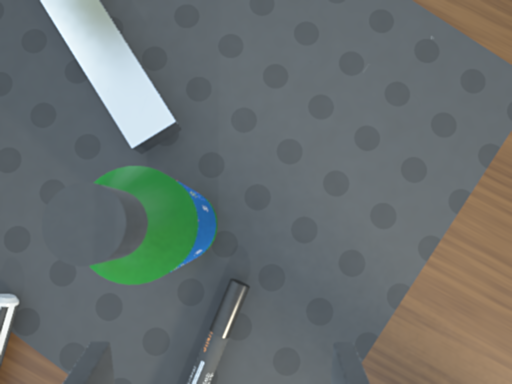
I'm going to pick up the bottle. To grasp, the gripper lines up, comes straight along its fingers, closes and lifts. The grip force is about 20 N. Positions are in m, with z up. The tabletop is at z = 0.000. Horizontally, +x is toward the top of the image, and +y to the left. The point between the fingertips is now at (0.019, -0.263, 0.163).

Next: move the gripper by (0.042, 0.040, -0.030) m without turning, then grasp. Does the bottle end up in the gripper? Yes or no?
Yes

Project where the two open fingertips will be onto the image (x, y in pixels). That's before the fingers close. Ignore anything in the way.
(50, 230) and (219, 230)

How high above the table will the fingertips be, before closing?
0.133 m
